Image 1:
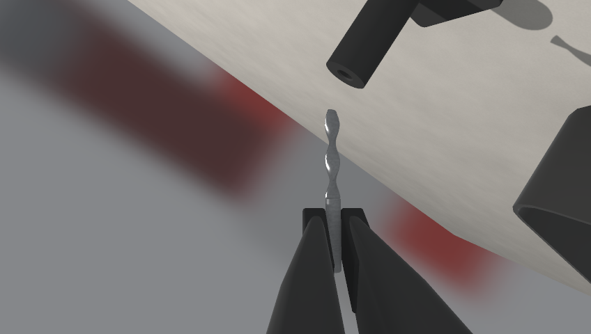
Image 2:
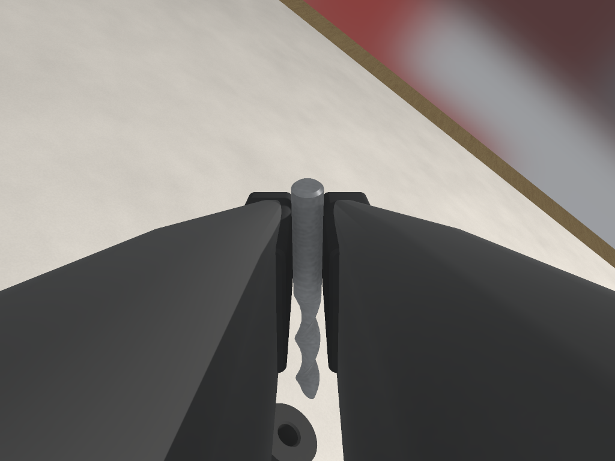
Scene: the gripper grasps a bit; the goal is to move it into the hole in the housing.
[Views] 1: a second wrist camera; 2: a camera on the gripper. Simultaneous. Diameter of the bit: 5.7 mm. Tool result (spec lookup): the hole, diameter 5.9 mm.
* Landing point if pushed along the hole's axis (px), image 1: (350,82)
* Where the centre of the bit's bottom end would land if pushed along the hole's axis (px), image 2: (279,417)
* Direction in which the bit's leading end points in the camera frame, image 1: [0.00, -0.99, 0.11]
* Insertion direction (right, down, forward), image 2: [-0.54, 0.67, 0.50]
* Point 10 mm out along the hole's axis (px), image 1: (330,97)
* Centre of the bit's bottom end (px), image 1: (332,110)
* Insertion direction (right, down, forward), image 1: [0.54, -0.84, 0.04]
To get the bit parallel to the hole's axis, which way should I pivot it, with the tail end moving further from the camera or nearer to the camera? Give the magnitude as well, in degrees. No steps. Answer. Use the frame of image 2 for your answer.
24° further
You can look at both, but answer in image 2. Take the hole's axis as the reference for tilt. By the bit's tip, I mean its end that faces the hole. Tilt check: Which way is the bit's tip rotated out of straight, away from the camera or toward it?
The tip is rotated 24° away from the camera.
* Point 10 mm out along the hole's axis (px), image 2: (310,413)
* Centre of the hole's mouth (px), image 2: (288,433)
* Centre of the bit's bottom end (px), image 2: (307,389)
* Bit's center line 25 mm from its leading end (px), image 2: (307,321)
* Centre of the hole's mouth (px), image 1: (345,75)
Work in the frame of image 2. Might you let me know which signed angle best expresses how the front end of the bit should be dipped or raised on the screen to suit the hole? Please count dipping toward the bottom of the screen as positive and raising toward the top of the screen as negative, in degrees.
-24°
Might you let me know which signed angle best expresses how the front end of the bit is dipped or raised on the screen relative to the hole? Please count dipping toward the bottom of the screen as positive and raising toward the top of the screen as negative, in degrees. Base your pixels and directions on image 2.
+24°
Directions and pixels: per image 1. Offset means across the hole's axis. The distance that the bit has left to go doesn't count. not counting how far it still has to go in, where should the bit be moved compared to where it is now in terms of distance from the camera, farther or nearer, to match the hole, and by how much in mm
nearer, 3.4 mm
